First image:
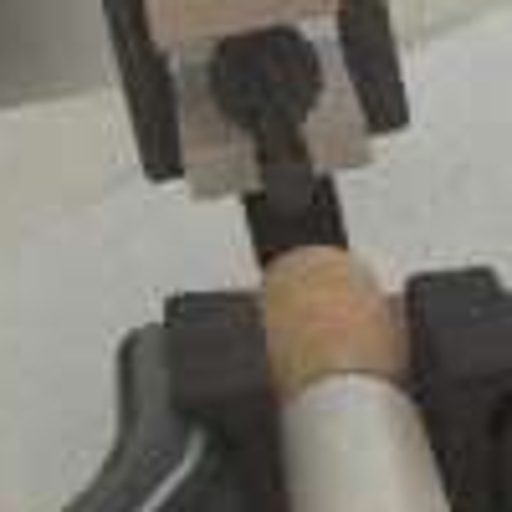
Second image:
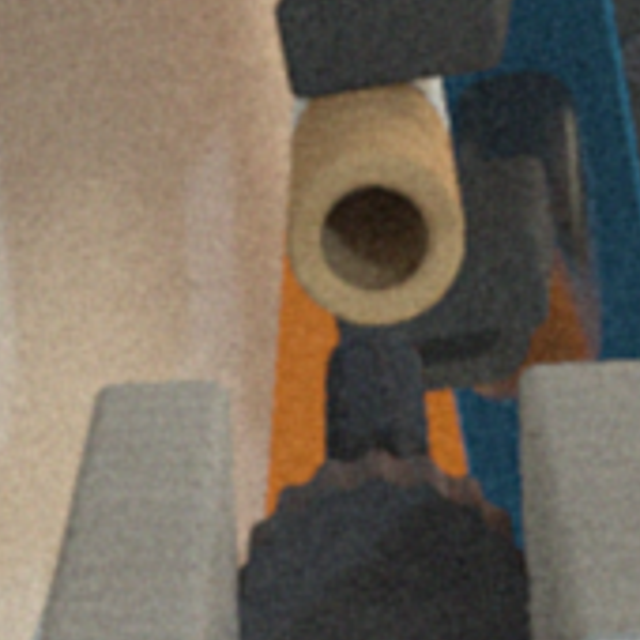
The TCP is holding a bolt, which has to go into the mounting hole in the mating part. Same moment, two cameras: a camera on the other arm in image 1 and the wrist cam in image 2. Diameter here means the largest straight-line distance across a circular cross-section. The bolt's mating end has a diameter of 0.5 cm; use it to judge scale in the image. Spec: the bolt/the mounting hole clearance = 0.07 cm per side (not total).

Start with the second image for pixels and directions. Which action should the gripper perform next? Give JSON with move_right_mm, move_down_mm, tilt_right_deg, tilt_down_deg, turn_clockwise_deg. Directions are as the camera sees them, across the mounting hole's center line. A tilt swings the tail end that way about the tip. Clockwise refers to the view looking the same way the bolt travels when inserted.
{"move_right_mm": 0.4, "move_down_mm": 0.0, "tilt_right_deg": 0, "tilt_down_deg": 0, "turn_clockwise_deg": 0}
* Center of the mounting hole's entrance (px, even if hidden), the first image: (316,303)
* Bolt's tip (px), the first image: (290,188)
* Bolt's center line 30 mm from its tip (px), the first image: (266,82)
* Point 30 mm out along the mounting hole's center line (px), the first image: (285,169)
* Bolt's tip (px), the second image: (373,372)
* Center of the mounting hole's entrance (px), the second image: (374,240)
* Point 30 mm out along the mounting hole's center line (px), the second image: (382,397)
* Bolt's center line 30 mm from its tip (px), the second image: (383,590)
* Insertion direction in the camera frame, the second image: [0.02, -0.24, 0.97]
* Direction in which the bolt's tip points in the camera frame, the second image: [0.02, -0.24, 0.97]
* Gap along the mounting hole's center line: 25.9 mm
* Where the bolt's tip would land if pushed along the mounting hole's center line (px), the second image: (368,240)
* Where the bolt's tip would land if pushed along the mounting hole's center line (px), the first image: (318,307)
